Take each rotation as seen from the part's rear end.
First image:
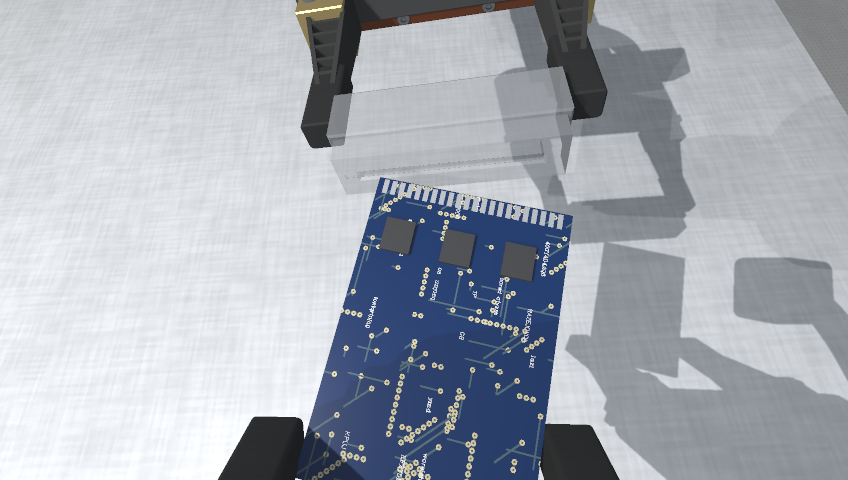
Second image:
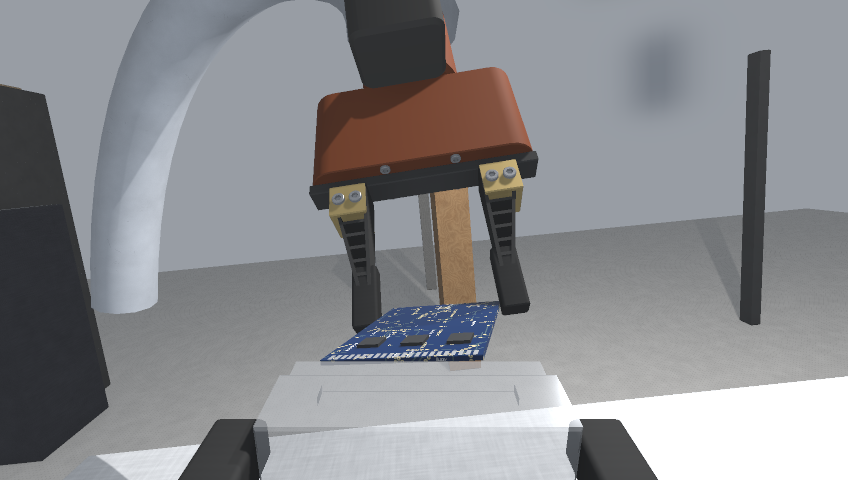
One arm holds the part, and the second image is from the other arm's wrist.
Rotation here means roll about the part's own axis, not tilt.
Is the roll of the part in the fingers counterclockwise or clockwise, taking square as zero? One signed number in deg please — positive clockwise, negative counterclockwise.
-2

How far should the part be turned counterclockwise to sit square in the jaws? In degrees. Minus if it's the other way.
-2
